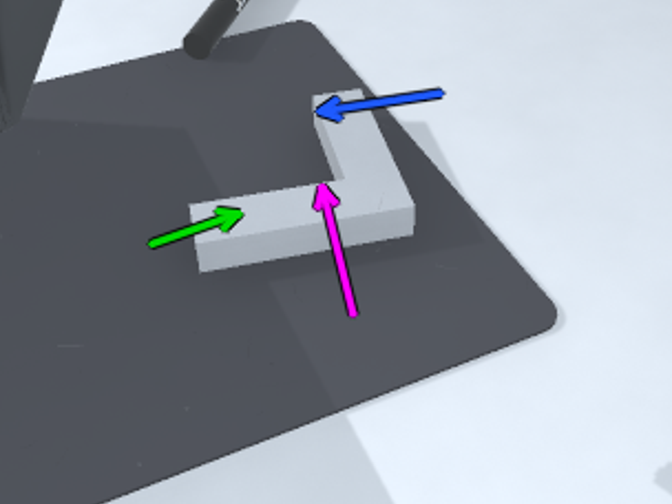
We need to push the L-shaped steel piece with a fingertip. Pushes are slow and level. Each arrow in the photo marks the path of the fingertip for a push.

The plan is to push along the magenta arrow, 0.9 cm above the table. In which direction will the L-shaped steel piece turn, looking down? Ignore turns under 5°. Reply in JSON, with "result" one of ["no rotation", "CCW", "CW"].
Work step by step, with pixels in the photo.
The push goes from [353, 314] to [322, 187].
In the photo, it goes mostly up.
The center of mass is at [324, 187].
The push's line passes through the center of mass.
Pushing up, through the center of mass, slides it with almost no turn.
Answer: {"result": "no rotation"}
